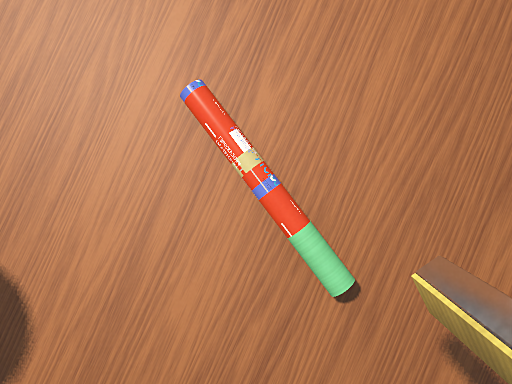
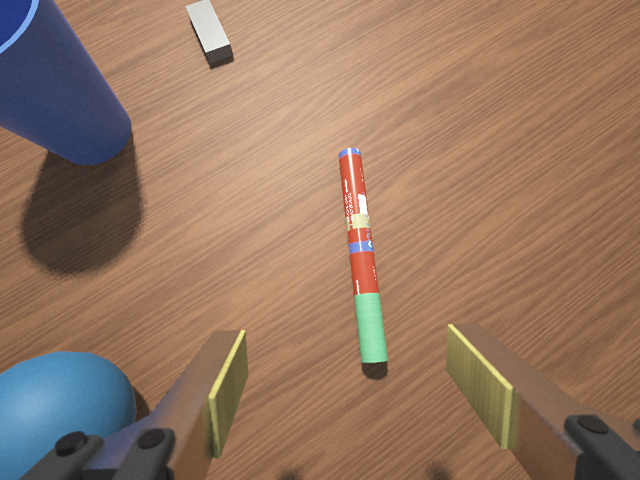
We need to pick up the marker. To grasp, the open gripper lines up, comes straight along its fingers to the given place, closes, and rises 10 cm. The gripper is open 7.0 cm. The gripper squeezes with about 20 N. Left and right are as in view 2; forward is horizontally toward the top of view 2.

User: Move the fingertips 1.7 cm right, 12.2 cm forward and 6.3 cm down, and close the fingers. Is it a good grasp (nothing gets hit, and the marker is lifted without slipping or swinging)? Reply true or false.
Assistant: false

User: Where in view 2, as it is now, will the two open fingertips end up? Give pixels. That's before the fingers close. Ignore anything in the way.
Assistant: [306, 142] and [417, 139]

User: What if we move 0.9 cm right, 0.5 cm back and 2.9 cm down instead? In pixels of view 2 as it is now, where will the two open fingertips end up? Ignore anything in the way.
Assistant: [280, 359] and [442, 354]

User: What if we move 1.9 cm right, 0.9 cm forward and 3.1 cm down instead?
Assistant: [304, 327] and [460, 323]
